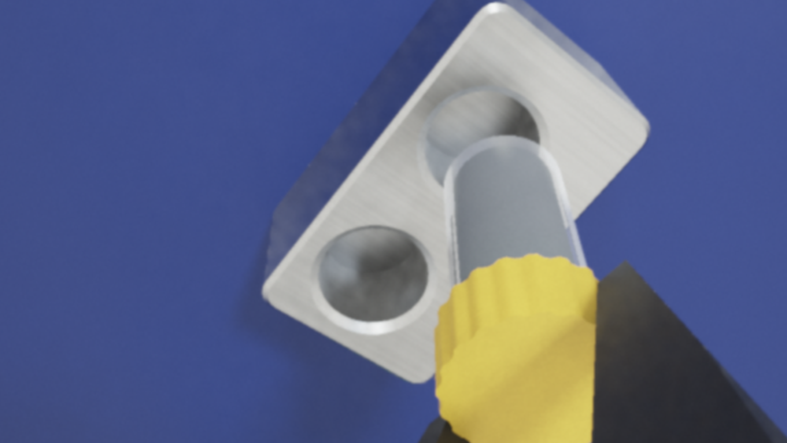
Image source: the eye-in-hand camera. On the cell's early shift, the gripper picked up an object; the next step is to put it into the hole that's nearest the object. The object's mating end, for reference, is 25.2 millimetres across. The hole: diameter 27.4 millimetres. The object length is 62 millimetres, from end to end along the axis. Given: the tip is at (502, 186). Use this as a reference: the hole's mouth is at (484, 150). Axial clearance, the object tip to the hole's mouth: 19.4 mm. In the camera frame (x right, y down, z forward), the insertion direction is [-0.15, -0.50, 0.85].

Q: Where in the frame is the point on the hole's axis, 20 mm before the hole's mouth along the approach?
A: (497, 187)
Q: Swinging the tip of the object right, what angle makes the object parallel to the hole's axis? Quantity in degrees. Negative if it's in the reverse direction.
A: -5.8
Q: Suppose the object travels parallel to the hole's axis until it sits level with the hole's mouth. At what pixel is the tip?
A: (489, 150)
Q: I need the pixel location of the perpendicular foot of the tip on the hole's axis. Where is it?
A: (497, 186)
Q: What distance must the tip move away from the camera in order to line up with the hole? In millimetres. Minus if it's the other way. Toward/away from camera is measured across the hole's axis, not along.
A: 0
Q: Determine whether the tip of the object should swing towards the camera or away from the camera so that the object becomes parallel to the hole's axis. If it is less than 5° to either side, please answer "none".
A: none
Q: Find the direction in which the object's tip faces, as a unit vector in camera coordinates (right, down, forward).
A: [-0.07, -0.59, 0.80]
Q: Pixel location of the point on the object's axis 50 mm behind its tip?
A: (528, 339)
